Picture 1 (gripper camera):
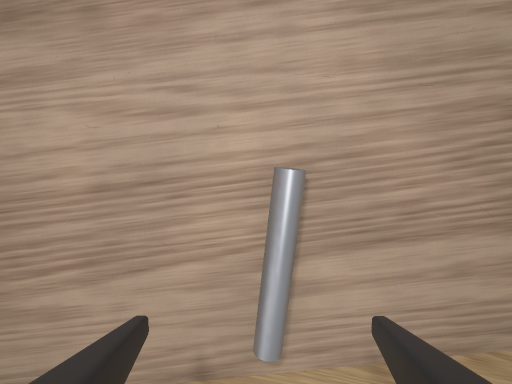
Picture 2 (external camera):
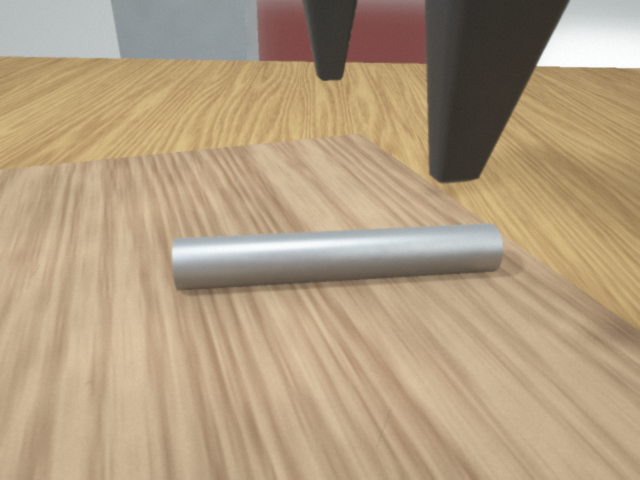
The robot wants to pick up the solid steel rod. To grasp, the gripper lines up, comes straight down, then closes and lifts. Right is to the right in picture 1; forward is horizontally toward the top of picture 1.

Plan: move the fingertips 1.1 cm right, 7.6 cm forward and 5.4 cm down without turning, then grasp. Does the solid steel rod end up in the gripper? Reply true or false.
false

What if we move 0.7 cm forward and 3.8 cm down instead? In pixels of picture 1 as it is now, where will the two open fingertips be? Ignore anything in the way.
(173, 270) and (345, 270)
